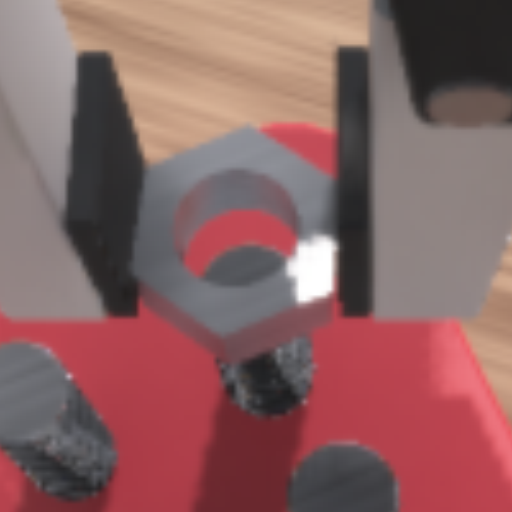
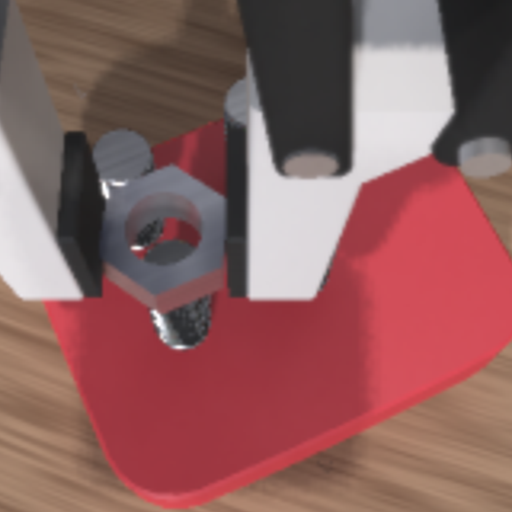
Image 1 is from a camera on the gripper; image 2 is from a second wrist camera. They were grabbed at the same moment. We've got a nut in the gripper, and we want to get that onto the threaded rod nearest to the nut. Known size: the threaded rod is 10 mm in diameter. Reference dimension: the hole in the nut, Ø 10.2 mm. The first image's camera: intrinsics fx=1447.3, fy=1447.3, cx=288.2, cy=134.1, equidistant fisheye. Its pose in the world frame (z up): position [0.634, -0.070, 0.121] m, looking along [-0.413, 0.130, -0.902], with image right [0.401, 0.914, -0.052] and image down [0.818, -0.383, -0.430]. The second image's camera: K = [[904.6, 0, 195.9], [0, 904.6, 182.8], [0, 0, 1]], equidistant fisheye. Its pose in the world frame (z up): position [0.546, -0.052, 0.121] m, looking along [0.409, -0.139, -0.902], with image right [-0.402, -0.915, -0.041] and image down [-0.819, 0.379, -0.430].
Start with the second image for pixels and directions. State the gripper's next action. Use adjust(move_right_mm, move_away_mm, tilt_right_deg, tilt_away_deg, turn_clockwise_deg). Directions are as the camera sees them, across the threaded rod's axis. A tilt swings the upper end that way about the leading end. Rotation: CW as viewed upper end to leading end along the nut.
adjust(0.1, 0.0, 0, 0, 0)
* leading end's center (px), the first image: (243, 264)
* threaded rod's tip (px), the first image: (249, 292)
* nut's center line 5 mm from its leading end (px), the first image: (239, 243)
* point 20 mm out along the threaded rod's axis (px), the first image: (229, 206)
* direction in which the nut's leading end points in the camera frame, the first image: [0.05, 0.43, 0.90]
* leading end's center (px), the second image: (168, 251)
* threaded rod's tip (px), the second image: (172, 269)
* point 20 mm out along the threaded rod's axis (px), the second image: (161, 214)
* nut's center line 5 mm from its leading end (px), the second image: (165, 238)
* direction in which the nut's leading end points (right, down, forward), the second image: [0.05, 0.43, 0.90]
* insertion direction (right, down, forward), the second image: [0.04, 0.43, 0.90]
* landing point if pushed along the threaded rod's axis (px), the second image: (172, 269)
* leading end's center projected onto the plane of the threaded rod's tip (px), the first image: (250, 291)
